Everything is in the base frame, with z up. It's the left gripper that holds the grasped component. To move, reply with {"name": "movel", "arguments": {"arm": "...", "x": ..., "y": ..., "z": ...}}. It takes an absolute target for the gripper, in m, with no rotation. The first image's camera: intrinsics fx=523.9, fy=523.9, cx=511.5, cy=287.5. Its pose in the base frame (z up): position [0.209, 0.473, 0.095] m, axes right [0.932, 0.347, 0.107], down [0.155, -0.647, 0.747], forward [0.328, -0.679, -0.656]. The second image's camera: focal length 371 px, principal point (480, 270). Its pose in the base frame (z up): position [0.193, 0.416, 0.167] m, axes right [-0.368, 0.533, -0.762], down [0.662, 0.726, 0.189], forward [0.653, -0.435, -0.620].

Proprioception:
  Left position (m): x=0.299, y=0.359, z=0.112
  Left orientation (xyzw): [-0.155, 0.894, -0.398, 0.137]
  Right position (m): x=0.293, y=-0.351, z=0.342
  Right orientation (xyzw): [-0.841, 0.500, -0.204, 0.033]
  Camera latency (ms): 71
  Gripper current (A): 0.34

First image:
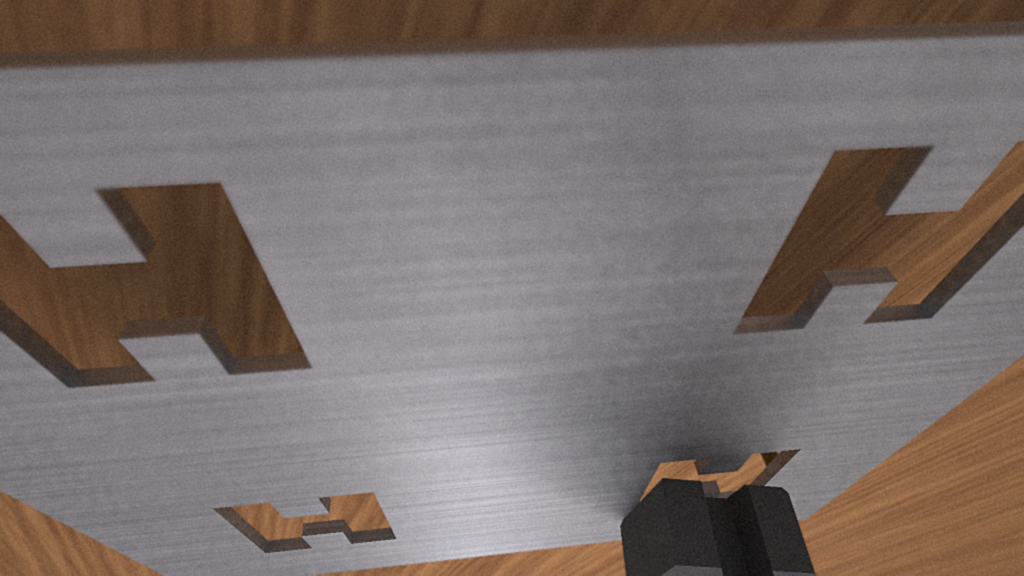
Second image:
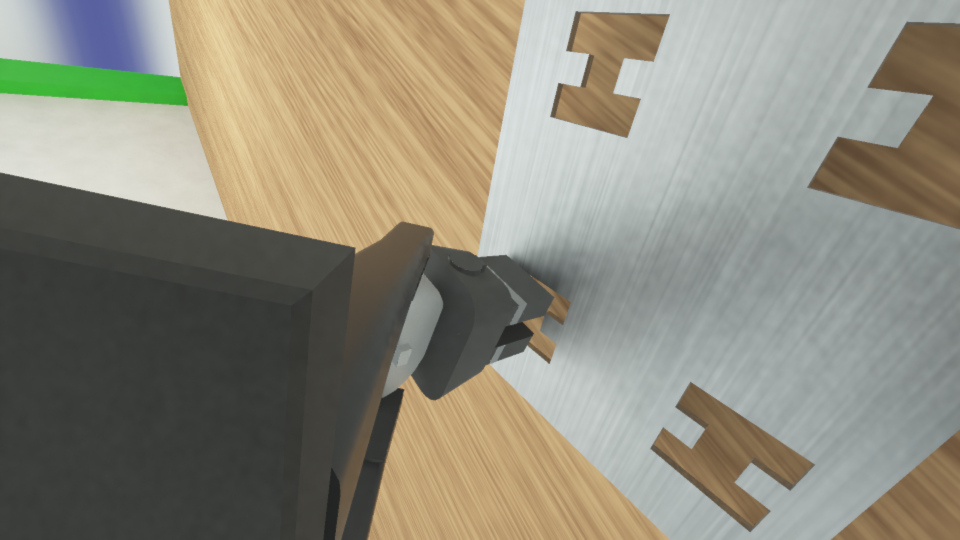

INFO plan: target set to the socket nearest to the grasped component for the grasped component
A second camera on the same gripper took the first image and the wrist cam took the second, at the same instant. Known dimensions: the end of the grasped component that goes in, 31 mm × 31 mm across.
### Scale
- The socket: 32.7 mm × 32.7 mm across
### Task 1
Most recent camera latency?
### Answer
71 ms
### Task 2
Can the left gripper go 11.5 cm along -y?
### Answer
{"name": "movel", "arguments": {"arm": "left", "x": 0.299, "y": 0.244, "z": 0.112}}
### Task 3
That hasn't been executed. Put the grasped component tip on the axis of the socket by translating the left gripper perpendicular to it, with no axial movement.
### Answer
{"name": "movel", "arguments": {"arm": "left", "x": 0.298, "y": 0.367, "z": 0.112}}
